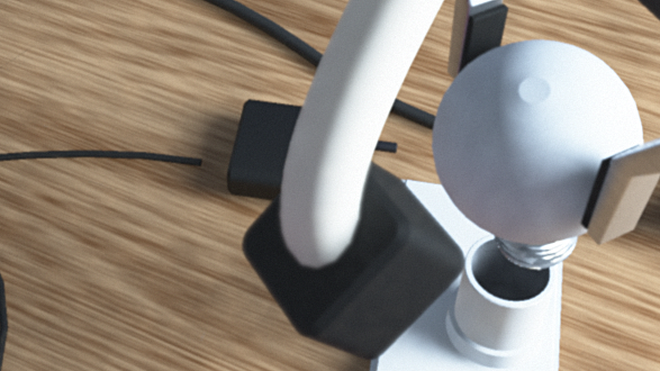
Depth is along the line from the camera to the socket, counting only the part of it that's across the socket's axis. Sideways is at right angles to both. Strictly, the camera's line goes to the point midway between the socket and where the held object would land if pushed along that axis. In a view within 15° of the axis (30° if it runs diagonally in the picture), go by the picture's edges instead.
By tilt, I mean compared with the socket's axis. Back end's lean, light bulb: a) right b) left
b
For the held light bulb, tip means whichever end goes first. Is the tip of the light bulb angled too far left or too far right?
Too far right
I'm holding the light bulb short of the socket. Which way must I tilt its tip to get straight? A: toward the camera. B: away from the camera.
A
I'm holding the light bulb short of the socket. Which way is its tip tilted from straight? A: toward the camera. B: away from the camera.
B
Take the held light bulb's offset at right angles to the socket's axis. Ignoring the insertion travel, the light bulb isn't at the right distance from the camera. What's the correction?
Move it farther from the camera.
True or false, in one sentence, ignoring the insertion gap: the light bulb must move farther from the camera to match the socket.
True, it must move farther from the camera.
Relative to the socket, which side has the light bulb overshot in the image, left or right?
Right
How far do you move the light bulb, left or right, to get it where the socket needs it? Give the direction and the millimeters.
4.4 mm left
